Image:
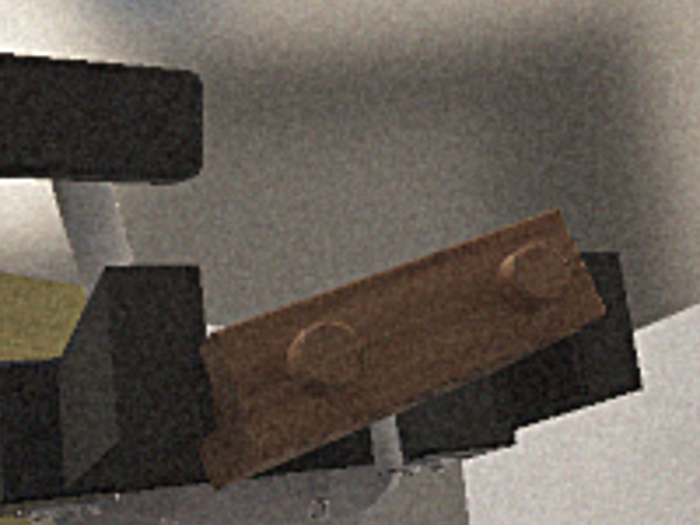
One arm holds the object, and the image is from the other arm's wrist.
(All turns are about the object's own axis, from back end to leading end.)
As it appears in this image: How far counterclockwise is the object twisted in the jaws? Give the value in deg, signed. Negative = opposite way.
16
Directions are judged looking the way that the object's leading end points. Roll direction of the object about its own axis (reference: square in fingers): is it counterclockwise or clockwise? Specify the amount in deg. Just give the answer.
clockwise, 16°
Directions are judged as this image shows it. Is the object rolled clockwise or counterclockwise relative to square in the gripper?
counterclockwise
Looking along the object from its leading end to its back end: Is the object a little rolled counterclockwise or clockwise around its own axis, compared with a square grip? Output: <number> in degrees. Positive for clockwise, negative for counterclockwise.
-16
